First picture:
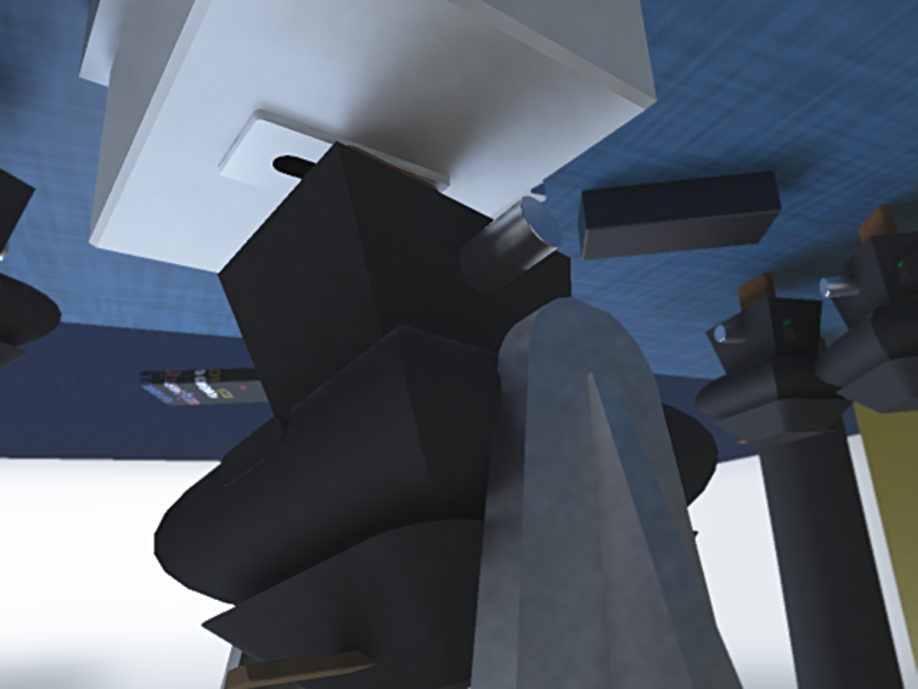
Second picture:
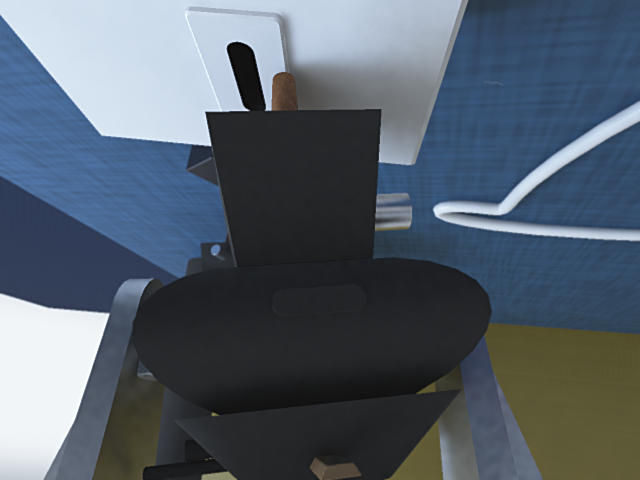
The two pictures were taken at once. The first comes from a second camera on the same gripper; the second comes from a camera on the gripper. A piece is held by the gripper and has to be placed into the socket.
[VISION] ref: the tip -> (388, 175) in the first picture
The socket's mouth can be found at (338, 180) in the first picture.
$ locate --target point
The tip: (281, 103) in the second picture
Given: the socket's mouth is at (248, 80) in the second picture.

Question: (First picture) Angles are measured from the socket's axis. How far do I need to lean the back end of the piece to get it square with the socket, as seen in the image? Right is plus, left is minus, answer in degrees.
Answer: -7°
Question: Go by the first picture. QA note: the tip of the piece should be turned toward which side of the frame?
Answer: Right
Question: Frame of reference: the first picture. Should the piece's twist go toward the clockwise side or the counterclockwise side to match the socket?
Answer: counterclockwise
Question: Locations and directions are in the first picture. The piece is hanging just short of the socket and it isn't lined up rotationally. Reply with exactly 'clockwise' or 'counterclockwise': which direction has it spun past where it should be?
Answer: clockwise
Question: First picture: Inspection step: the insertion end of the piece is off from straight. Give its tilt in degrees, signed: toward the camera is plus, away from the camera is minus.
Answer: -11°
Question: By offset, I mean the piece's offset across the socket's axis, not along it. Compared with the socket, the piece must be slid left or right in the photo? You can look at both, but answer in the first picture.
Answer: Left
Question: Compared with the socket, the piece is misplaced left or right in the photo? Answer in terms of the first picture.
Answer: Right
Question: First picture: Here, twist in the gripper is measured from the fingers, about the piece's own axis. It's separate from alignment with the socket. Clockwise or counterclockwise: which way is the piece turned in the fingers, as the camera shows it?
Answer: clockwise
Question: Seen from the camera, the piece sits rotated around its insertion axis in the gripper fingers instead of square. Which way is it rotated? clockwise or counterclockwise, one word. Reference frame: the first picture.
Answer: clockwise
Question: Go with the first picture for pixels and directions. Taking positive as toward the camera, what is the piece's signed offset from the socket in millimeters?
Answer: +3 mm
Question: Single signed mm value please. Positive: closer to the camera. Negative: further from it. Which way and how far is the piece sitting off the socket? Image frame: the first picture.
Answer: 3
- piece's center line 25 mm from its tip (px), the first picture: (414, 306)
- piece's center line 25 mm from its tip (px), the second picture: (291, 208)
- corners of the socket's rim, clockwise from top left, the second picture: (223, 41), (252, 43), (267, 113), (244, 110)
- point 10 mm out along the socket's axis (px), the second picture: (239, 121)
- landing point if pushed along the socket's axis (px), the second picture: (282, 100)
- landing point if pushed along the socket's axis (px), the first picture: (388, 171)
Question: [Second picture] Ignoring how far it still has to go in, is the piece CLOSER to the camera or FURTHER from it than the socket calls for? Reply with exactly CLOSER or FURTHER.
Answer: FURTHER
